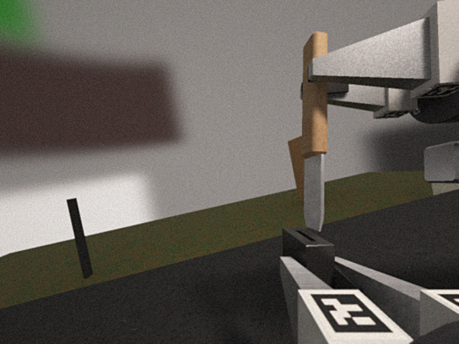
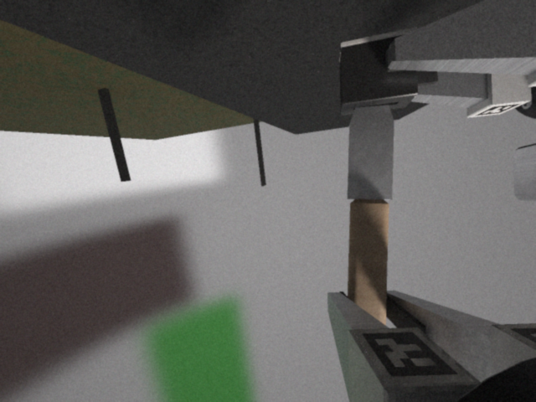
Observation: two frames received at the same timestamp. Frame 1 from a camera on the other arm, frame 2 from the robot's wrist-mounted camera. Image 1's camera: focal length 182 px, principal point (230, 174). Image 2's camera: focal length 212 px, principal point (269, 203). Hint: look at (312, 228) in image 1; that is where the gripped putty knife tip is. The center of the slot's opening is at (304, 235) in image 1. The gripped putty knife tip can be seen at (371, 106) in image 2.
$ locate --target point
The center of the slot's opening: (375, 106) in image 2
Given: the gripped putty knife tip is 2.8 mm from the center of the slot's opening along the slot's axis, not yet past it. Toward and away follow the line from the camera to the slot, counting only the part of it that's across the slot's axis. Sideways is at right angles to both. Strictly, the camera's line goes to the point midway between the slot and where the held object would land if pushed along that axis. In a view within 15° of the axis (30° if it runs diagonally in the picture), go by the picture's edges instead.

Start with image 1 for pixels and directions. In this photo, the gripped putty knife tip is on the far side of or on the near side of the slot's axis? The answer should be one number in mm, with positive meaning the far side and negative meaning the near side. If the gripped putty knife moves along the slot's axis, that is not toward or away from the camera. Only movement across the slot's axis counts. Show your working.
Image 1: tip at (312, 228), slot at (304, 235)
Image 2: tip at (371, 106), slot at (375, 106)
Let g be the gap along the axis, d the offset away from image 1's camera, and s the offset to the right in image 1
s ≈ 4.6 mm
In image 1 it looks 4.3 mm out along the axis: 0.96 g + 0.27 d - 0.01 s = 4.3
In image 2 it looks -1.6 mm across the axis (right is positive): -0.77 d + 0.64 s = -1.6
Solving: g = 2.9 mm, d = 5.9 mm
=> 5.9

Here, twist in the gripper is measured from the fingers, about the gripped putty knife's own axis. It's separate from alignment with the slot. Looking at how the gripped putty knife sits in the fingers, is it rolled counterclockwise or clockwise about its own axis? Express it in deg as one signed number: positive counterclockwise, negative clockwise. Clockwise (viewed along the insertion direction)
16

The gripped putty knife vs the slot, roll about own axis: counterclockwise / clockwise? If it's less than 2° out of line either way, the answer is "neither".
neither

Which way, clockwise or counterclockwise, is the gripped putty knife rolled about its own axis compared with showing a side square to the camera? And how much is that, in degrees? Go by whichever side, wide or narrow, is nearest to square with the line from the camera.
Counterclockwise, 30°

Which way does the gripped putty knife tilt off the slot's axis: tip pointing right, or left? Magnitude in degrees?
Left, 1°

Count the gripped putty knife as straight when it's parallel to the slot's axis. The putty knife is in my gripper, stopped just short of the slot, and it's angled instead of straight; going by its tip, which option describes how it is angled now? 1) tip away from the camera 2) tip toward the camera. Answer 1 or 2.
2

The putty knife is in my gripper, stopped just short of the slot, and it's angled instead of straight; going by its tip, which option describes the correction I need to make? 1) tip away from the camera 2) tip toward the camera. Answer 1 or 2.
1
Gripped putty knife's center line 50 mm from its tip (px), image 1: (313, 148)
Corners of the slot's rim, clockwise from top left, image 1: (294, 230), (299, 230), (316, 240), (311, 241)
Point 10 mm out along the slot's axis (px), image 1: (304, 218)
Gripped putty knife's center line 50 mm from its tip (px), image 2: (368, 210)
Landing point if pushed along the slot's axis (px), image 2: (371, 101)
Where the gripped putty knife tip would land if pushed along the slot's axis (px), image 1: (312, 233)
